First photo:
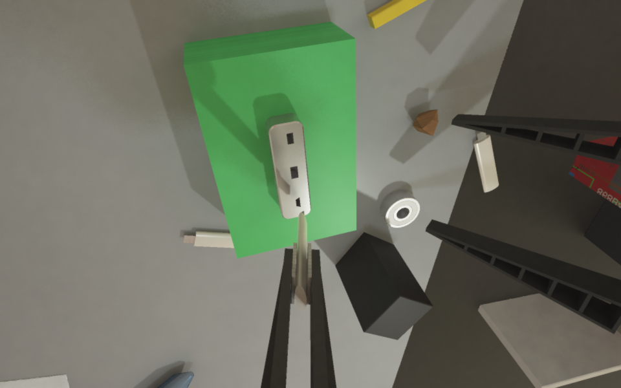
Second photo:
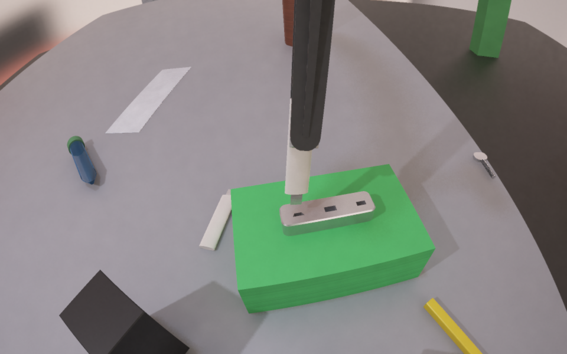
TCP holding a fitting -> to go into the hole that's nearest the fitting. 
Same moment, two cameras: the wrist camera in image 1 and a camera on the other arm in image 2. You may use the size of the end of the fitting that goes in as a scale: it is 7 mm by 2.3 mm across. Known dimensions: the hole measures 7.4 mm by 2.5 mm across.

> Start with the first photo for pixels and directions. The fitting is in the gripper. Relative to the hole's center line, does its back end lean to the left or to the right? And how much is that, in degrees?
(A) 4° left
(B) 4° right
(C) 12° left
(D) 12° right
C
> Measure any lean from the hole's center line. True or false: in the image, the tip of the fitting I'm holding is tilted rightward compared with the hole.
True
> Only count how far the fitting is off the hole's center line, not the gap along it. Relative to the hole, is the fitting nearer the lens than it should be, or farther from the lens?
Farther
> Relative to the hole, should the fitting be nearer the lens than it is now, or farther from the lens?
Nearer
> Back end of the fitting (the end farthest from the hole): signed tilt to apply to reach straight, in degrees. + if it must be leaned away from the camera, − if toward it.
11°
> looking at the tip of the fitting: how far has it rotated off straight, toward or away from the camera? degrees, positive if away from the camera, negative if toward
+11°
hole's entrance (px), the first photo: (298,202)
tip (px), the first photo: (302,215)
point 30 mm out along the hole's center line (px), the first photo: (311,236)
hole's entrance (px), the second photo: (298,214)
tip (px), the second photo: (295,203)
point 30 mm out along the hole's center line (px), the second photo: (296,180)
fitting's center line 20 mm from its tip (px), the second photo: (297,174)
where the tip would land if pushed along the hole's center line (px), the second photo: (296,214)
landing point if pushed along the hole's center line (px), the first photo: (298,204)
